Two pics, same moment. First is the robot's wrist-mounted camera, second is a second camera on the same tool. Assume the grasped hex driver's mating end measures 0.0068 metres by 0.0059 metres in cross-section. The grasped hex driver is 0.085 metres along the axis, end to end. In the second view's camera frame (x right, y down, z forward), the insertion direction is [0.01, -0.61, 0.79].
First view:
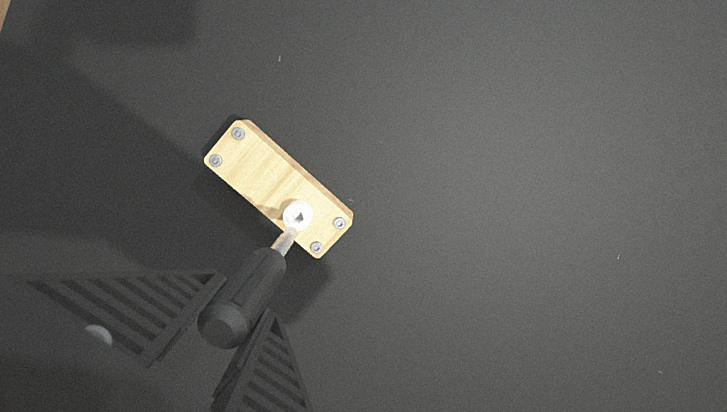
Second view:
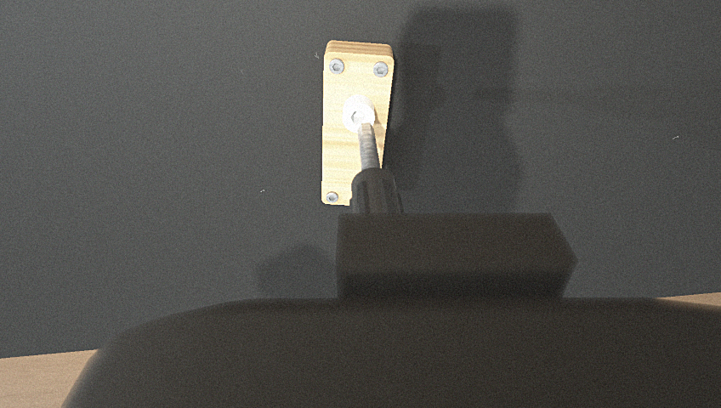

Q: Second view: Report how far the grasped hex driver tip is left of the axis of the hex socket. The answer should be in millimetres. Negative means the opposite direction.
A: -2.9
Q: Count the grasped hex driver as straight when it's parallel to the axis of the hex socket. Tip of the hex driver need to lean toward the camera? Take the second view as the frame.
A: No
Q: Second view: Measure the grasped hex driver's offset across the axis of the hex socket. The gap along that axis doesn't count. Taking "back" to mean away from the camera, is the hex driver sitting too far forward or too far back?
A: too far forward
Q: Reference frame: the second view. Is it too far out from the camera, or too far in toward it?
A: Too far in toward the camera, 2.0 mm.
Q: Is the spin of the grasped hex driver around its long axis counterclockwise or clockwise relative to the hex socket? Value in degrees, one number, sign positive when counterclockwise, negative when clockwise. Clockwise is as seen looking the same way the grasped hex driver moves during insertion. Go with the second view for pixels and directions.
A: 4
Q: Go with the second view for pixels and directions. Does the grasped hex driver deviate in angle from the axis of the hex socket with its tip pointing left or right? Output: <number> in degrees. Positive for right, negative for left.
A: -4
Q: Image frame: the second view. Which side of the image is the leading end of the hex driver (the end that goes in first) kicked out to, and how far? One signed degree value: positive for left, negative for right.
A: 4°
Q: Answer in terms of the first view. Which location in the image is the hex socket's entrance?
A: [296, 217]
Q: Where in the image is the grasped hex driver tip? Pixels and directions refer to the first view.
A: [291, 232]
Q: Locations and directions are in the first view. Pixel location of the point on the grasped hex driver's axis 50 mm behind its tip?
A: [258, 277]
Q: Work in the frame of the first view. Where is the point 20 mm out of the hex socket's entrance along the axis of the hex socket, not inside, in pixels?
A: [289, 229]
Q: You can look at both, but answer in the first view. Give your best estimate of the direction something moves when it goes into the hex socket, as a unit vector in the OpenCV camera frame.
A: [0.01, -0.23, 0.97]
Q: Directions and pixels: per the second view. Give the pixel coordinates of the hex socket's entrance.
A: [358, 118]
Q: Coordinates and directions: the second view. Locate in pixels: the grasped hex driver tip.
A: [365, 128]
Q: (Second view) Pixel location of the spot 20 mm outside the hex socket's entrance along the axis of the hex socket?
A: [357, 140]
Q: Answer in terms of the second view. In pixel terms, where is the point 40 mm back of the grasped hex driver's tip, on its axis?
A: [373, 187]
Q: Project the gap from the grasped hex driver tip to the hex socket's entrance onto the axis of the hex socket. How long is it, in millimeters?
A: 13.5 mm
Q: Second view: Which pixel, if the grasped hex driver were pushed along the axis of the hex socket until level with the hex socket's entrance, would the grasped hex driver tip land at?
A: [365, 114]
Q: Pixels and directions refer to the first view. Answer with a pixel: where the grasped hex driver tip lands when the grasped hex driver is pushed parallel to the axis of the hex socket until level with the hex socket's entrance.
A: [296, 224]
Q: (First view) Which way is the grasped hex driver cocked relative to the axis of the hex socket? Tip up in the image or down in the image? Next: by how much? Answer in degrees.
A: Up, 2°
